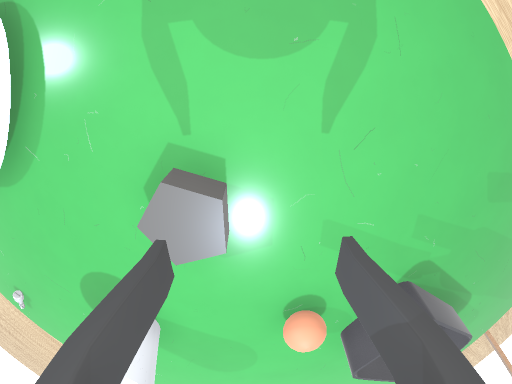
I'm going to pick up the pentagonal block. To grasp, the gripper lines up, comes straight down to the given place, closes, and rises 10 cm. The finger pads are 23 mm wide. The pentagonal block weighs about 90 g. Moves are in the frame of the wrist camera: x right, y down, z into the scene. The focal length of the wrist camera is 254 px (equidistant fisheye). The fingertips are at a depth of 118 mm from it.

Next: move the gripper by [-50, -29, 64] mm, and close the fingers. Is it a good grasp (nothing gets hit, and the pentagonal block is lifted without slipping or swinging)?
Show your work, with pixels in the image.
Open fingertips: [136, 197] and [242, 195]
Their height above the table: 16 mm
Way in: clear.
The fingers overlap it by 16 mm from their tips.
Width at the pads: 59 mm
Once gripped, the pads press on it about 20° from head-on.
Weight: about 90 g
Center of mass: [187, 217], 18 mm horizontally from the middle of where it's gripped
The pads can hold that.
Answer: Yes.

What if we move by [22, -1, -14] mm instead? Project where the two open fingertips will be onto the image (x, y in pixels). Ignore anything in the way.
[209, 267] and [390, 257]
